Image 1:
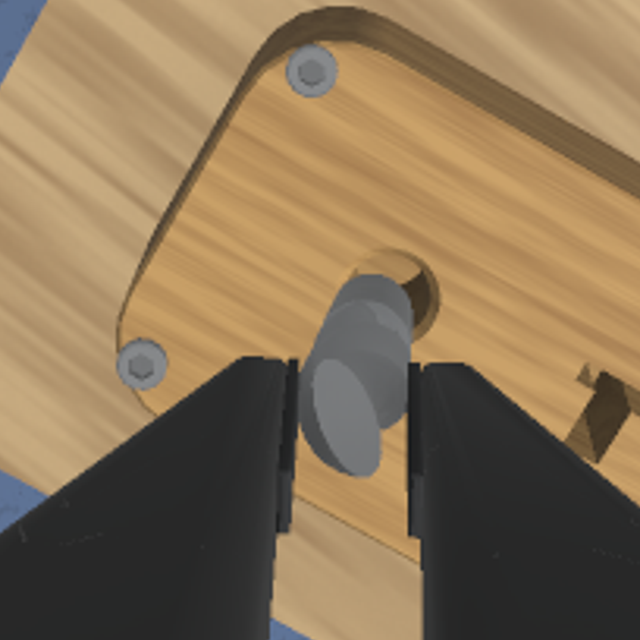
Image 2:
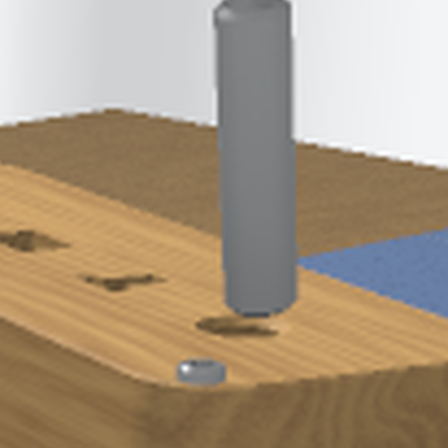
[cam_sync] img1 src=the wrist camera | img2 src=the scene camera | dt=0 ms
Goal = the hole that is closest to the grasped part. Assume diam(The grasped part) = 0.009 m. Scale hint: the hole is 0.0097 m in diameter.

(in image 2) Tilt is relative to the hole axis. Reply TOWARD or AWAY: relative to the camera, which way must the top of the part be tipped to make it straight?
AWAY
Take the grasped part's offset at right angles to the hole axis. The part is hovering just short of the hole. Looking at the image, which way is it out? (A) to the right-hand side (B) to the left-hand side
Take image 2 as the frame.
A
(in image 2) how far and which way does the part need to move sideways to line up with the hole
2.0 mm left
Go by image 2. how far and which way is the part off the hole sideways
2.0 mm right
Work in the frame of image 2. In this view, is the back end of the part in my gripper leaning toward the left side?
Yes
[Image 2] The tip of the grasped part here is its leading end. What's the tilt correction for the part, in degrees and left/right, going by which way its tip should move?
5° left
